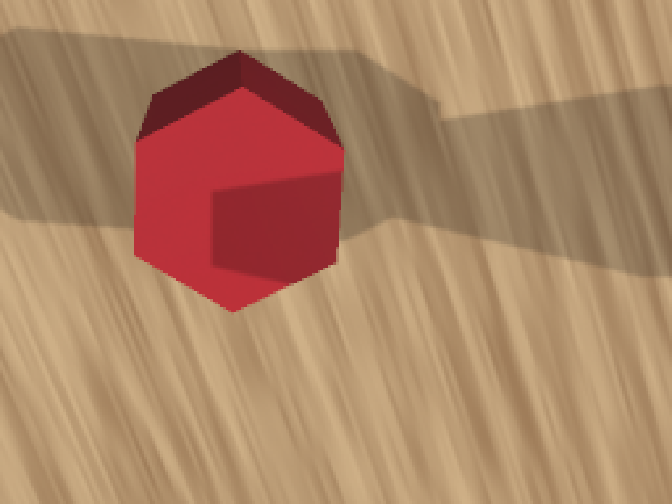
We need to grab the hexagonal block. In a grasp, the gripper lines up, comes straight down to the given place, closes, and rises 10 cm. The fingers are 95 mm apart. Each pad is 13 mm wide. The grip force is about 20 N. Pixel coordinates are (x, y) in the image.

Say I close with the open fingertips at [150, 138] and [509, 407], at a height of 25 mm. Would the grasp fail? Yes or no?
Yes
